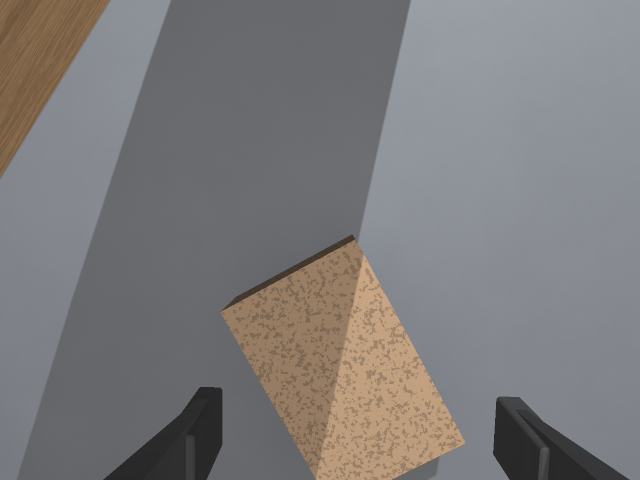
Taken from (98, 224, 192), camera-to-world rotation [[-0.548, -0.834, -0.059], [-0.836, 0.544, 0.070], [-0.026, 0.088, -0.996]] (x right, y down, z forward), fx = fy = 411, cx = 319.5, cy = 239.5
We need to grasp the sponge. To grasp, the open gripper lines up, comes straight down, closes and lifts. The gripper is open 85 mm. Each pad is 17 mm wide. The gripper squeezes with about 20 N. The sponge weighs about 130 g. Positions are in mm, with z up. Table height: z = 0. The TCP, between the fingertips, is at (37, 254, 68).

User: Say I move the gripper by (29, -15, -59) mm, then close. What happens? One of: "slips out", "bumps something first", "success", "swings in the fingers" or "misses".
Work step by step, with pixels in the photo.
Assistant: Open fingertips: (248, 280) and (436, 285)
Their height above the table: 9 mm
Way in: a finger hits the sponge at (236, 310).
Answer: bumps something first

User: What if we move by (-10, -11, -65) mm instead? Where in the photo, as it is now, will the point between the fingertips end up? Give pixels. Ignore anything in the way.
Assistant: (380, 354)

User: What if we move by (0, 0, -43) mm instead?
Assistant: (350, 367)

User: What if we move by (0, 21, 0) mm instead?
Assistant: (302, 455)

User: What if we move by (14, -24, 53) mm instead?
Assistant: (445, 443)

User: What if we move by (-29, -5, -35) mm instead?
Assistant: (400, 427)

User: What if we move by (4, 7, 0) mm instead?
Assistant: (332, 422)

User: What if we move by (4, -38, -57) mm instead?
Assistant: (416, 302)
